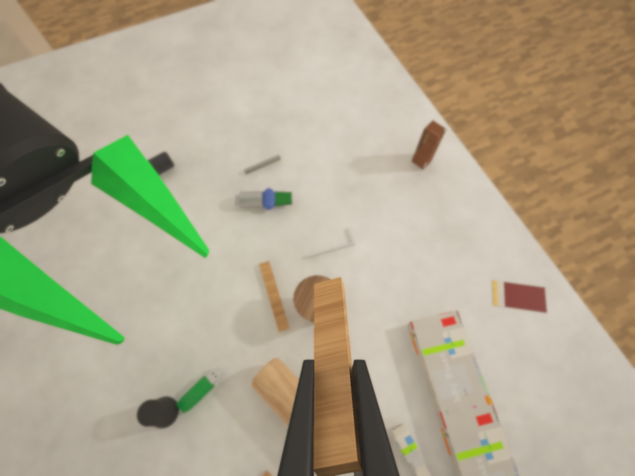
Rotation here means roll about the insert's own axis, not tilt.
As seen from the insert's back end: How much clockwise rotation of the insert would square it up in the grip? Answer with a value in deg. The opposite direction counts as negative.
18.9
